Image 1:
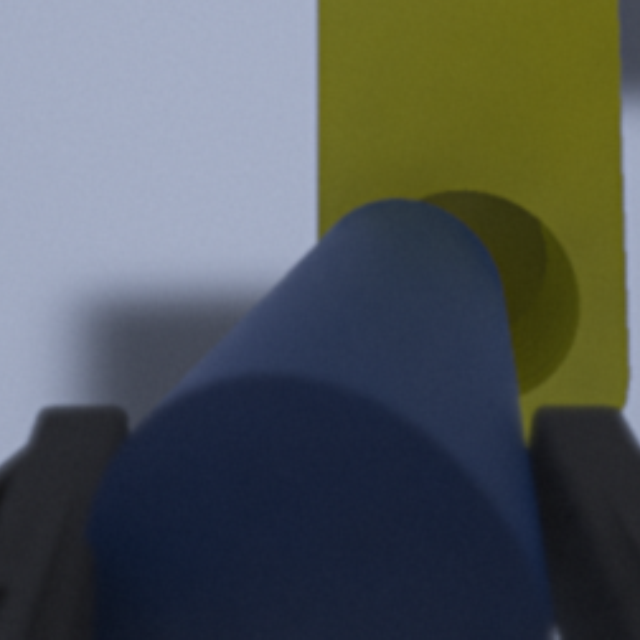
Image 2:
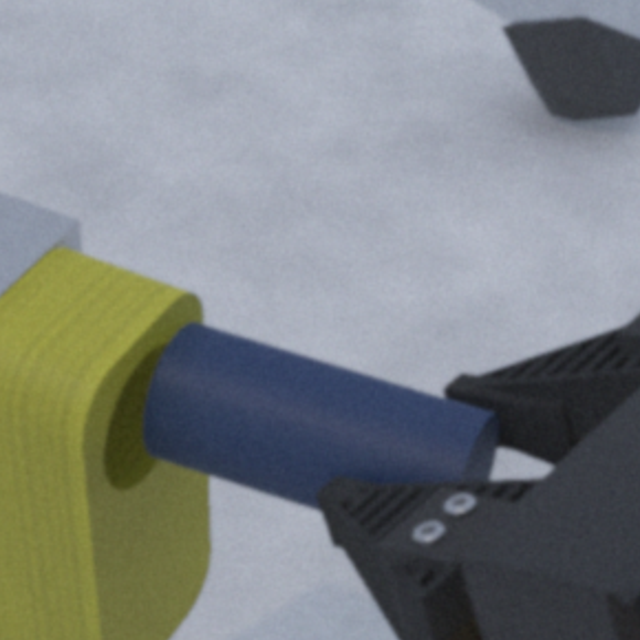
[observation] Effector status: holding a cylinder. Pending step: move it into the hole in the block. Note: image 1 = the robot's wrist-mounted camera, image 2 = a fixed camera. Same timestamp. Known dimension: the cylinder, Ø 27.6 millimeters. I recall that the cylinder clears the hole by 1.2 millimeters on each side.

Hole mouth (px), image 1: [468, 295]
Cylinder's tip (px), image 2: [176, 390]

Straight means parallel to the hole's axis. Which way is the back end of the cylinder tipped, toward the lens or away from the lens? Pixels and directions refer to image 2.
Away from the lens

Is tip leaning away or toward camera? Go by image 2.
toward
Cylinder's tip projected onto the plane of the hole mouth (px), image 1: [403, 292]
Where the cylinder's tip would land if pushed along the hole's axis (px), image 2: [171, 388]
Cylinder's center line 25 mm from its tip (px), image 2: [294, 427]

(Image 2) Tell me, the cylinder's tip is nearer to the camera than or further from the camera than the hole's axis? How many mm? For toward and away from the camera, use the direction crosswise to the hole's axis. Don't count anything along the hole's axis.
6.0 mm further

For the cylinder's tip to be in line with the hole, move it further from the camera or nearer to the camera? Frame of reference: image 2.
Nearer
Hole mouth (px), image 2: [146, 417]
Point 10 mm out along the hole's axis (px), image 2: [192, 434]
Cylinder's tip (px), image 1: [403, 294]
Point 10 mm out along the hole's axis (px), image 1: [473, 319]
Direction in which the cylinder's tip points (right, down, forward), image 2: [-0.93, -0.29, 0.23]
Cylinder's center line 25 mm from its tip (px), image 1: [380, 364]
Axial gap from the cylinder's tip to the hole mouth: 1.1 mm

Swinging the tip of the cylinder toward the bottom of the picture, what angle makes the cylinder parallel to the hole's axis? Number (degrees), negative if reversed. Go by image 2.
-3

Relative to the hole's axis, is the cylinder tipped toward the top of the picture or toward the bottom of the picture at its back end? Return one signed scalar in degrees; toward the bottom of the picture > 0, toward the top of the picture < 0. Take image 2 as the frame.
-3
